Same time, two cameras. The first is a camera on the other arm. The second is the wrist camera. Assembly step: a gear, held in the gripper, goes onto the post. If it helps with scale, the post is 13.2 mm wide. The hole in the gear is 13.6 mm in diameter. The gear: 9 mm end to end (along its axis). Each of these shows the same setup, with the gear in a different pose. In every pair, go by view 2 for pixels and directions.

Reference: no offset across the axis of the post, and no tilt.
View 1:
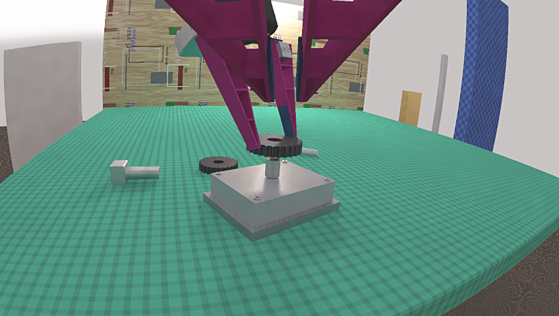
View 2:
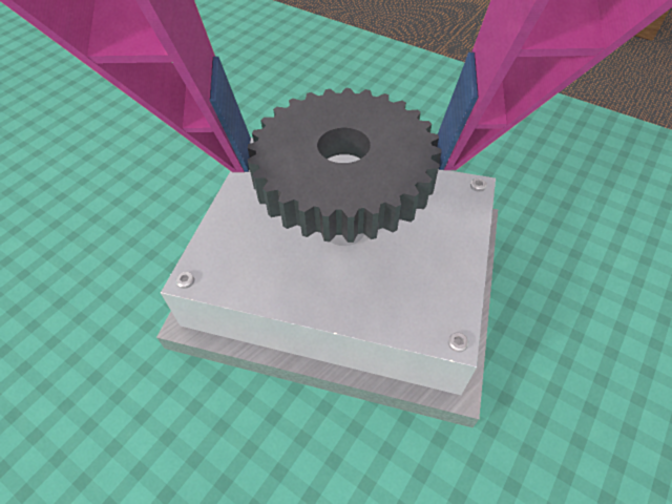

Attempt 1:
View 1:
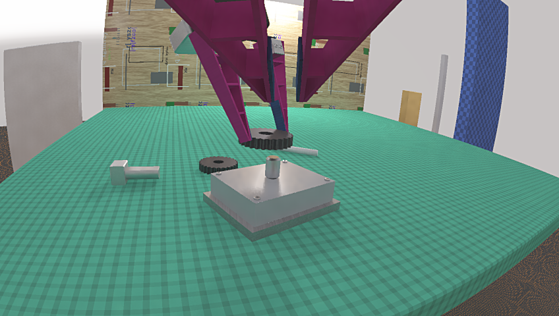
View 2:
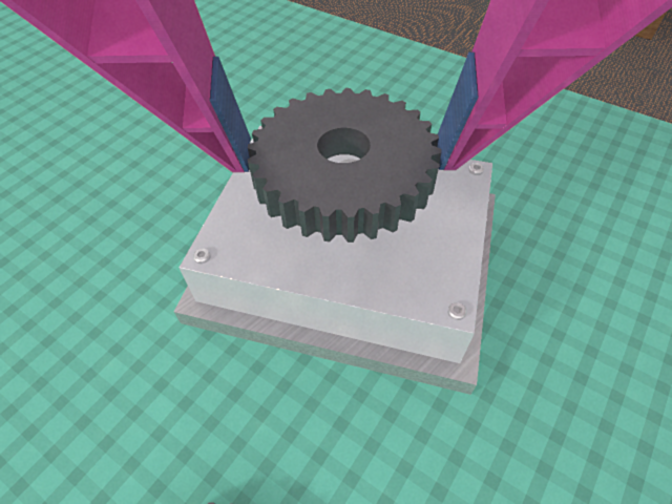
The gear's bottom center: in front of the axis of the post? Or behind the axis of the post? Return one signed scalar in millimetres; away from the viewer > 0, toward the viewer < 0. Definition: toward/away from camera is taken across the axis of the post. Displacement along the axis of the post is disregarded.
-11.5
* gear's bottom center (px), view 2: (343, 171)
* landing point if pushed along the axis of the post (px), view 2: (344, 197)

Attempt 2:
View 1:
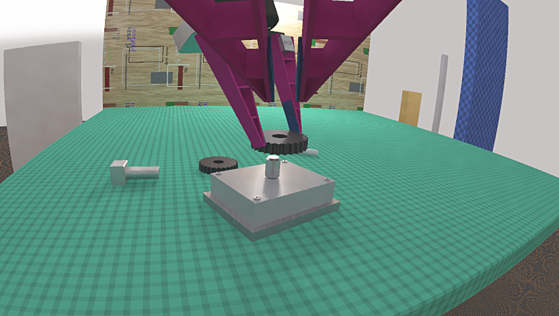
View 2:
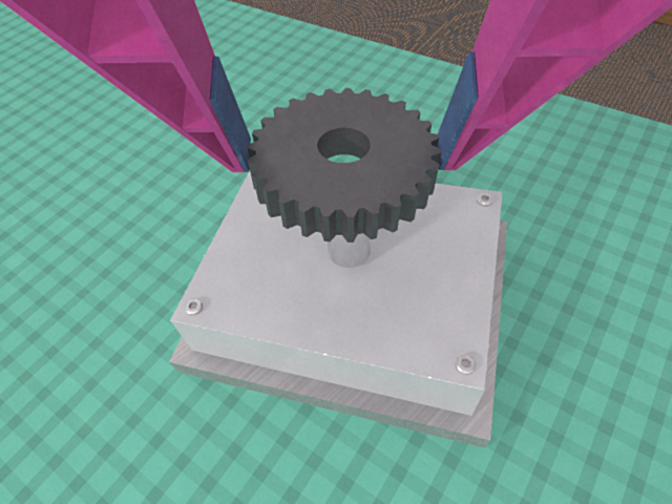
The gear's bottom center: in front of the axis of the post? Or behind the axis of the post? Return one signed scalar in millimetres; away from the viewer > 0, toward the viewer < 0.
+5.2
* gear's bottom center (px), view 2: (343, 171)
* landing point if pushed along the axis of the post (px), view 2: (346, 199)
